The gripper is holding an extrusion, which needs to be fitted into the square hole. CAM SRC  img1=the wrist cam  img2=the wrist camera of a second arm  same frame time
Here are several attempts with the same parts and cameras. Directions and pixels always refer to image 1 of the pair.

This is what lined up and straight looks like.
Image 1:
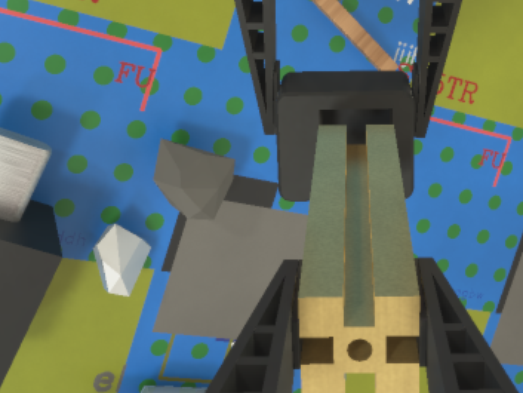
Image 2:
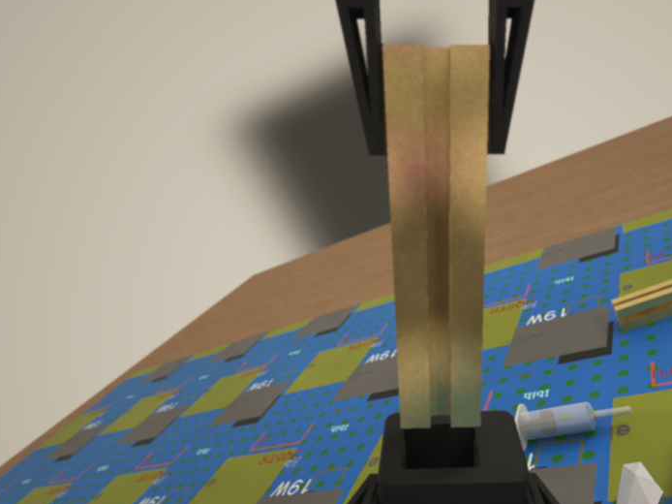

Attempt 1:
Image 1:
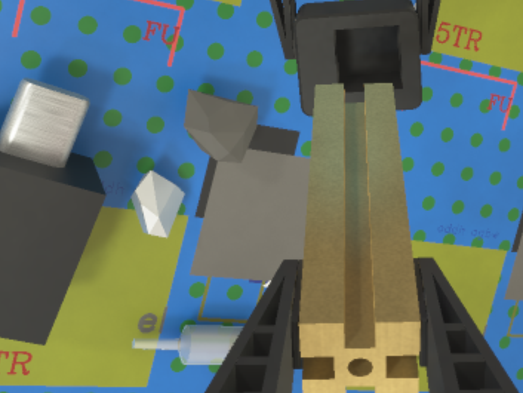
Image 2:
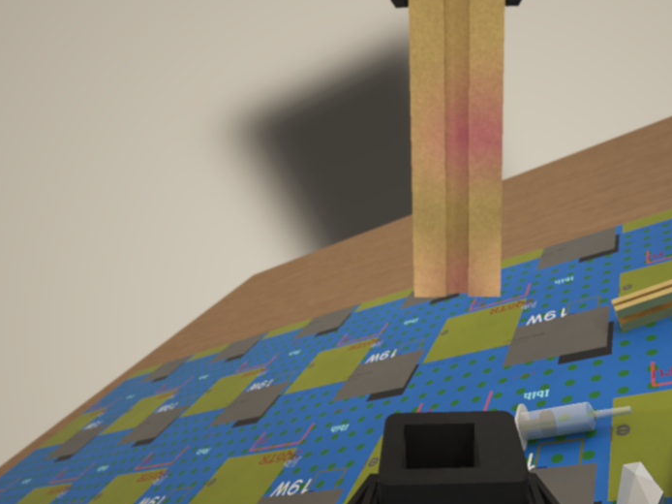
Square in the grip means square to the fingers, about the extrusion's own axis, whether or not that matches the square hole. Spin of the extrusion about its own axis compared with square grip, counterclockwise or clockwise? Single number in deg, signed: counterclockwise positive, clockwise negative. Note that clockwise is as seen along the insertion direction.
0.0
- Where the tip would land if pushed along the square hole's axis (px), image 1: (354, 72)

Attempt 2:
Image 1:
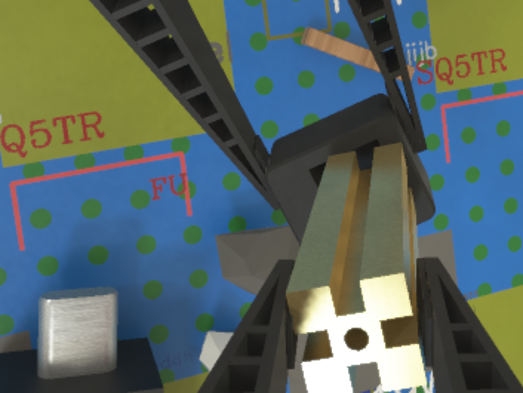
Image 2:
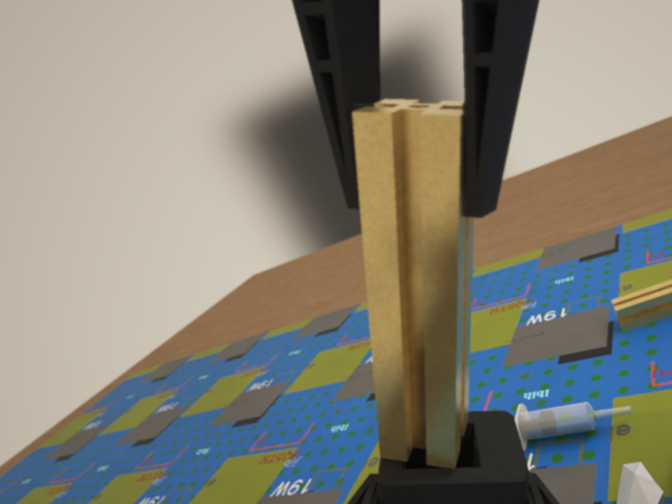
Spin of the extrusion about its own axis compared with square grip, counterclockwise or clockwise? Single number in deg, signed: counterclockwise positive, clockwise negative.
+10.8
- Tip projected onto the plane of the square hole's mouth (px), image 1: (372, 181)

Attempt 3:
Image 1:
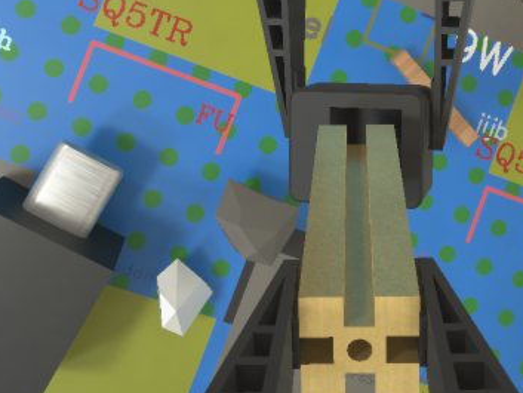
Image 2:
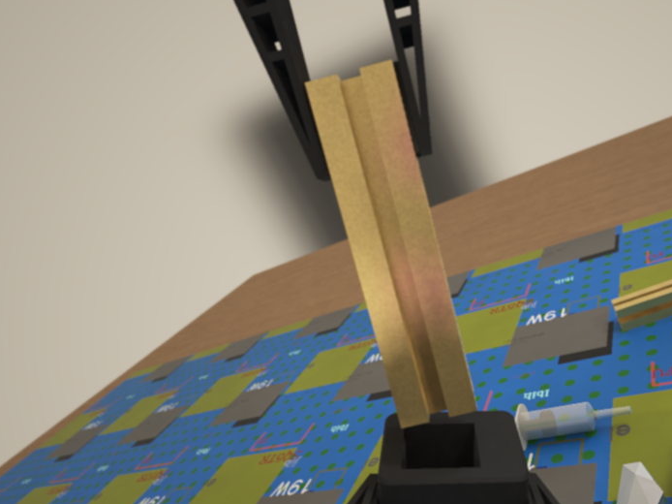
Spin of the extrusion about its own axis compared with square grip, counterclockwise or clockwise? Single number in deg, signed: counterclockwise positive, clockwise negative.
0.0
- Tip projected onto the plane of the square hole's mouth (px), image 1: (365, 153)

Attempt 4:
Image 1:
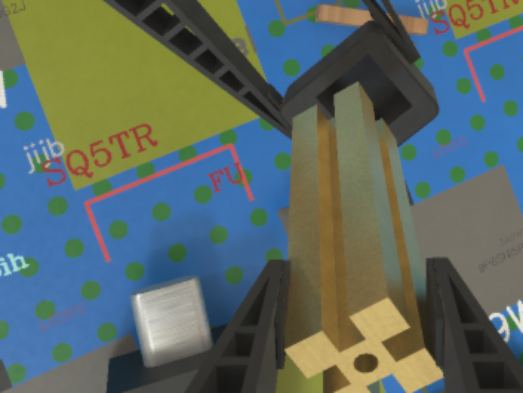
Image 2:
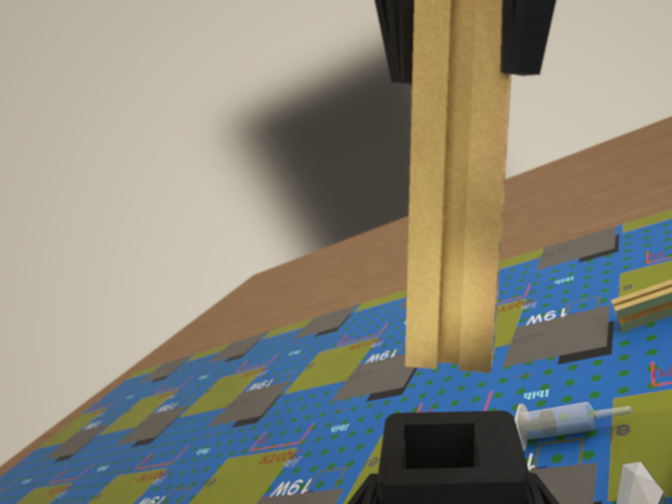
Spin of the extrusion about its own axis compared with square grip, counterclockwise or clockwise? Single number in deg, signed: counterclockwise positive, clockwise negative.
+29.6
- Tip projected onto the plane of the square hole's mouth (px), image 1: (348, 99)

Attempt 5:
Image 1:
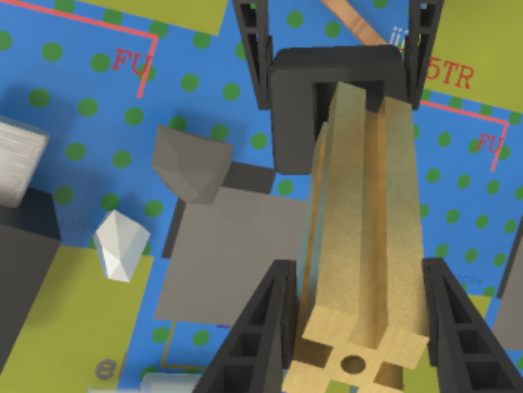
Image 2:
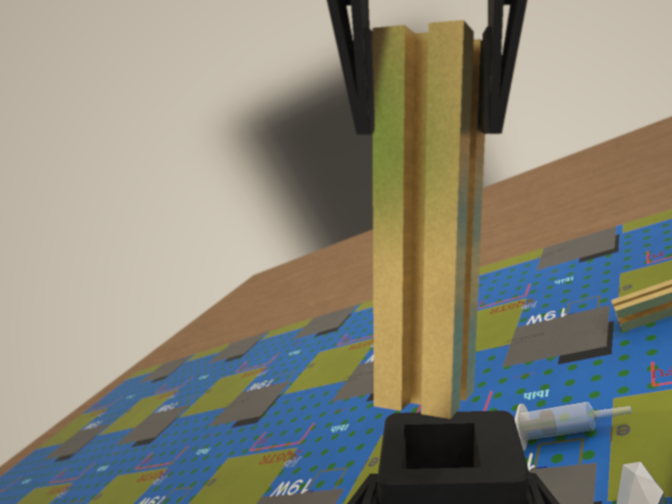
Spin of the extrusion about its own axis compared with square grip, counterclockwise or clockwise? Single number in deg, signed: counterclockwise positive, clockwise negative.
-19.7
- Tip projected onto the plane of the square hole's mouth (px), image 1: (361, 105)
